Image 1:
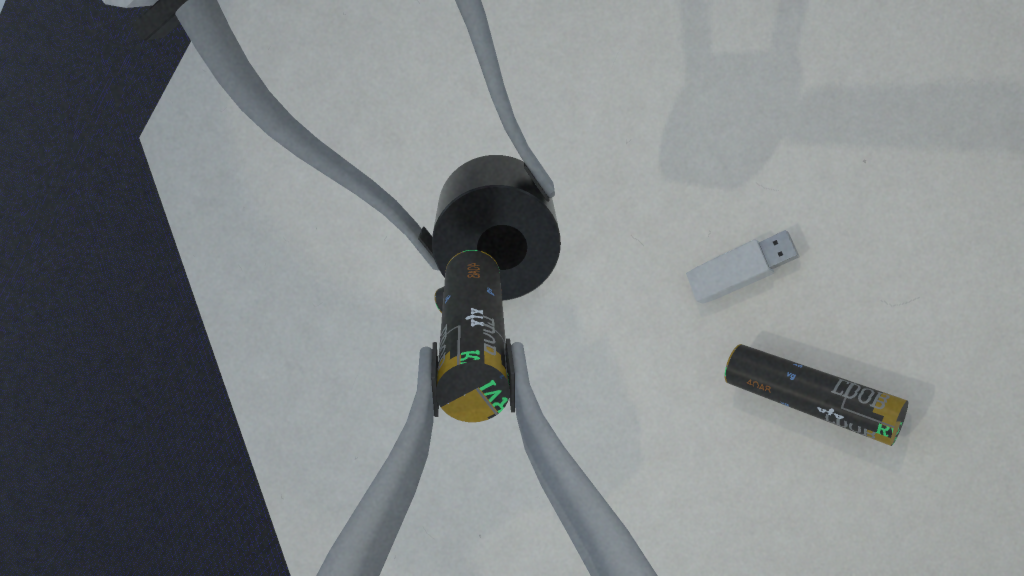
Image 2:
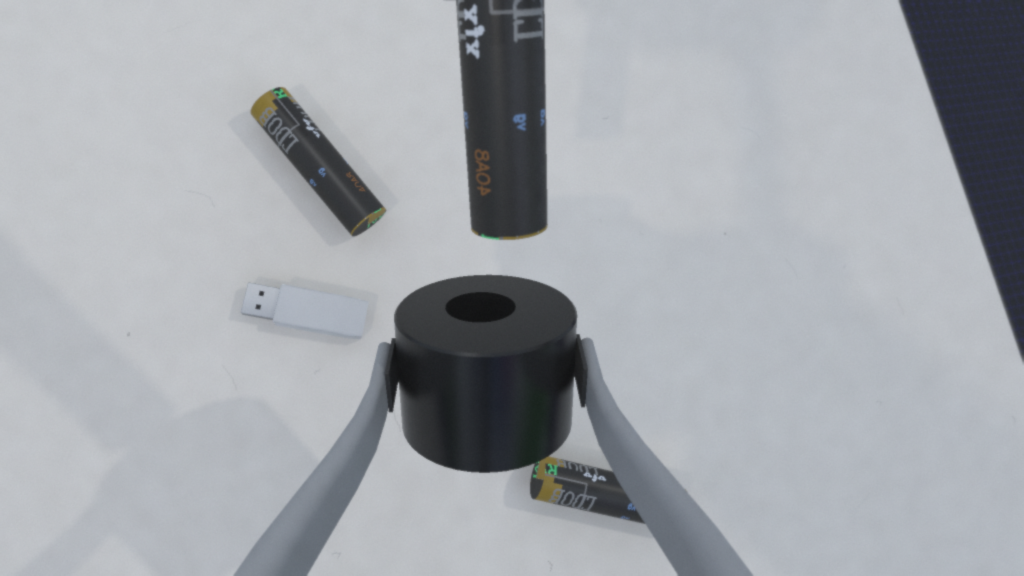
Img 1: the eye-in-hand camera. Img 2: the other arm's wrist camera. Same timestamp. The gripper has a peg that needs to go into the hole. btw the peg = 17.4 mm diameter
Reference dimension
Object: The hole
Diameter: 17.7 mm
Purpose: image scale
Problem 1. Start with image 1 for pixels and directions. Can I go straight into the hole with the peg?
Not yet. Swing the peg's back end 2° farther from the camera, pivoting on its tip. Move the peg 9.8 mm right and 1.9 mm farther from the camera. Then guide it straight in.
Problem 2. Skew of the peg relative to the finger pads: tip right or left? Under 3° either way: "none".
none
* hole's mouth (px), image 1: (502, 247)
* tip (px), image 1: (472, 274)
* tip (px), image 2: (509, 226)
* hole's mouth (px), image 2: (480, 306)
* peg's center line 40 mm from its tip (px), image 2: (501, 38)
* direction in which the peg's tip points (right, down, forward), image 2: [0.04, 0.91, 0.42]
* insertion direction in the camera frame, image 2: [-0.01, 0.91, 0.41]
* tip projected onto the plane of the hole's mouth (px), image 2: (508, 319)
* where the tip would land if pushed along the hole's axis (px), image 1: (474, 242)
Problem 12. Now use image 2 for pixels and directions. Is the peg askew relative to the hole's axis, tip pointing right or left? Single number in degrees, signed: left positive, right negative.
-2
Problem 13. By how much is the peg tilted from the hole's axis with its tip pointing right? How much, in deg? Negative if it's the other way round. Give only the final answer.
2
